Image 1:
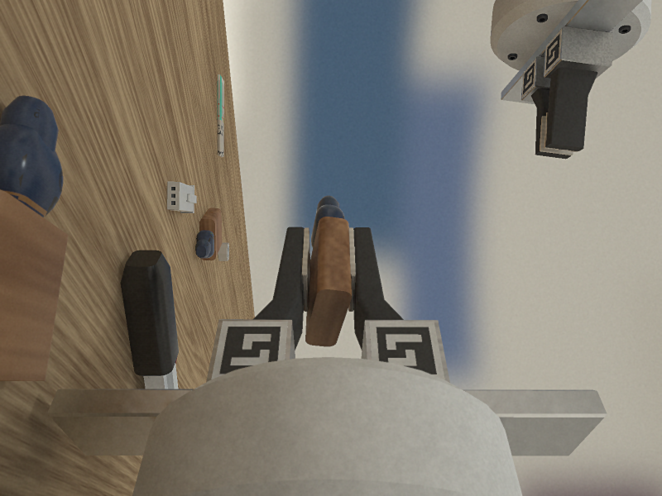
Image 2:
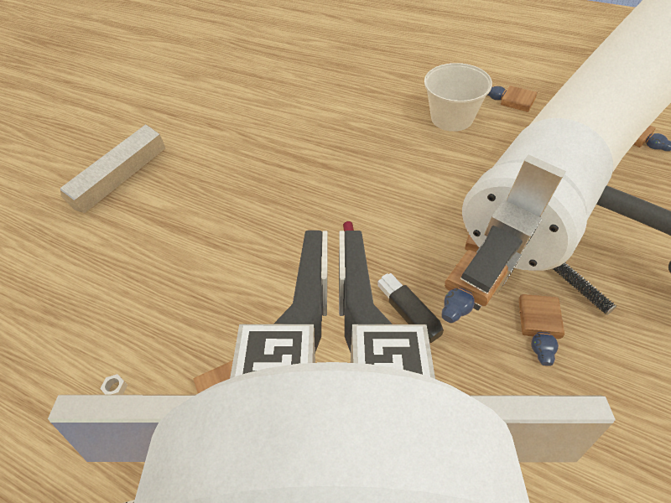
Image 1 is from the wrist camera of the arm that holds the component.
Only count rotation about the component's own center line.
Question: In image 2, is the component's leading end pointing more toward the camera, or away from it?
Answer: Toward
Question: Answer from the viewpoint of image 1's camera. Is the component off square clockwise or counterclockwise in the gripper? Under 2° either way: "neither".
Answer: Clockwise
